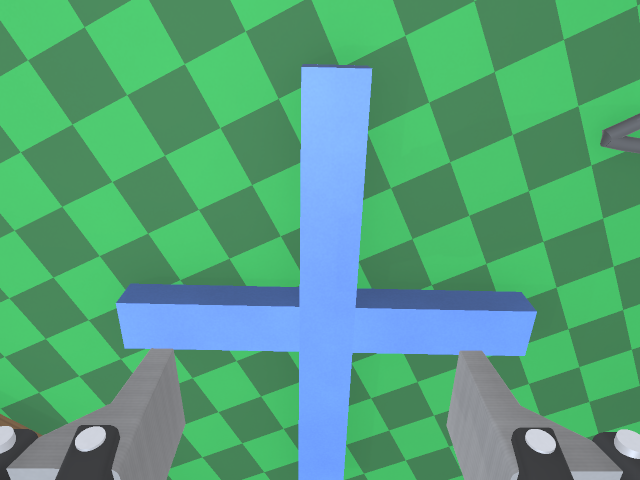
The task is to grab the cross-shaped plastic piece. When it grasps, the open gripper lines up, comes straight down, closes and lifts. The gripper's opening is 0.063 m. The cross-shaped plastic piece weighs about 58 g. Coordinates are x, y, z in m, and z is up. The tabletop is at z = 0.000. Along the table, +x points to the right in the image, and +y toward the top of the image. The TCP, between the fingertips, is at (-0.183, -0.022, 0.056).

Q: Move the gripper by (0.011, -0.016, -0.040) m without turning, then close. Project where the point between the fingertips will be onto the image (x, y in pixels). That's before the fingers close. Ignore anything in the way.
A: (350, 337)

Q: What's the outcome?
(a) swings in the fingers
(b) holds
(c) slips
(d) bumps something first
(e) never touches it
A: e
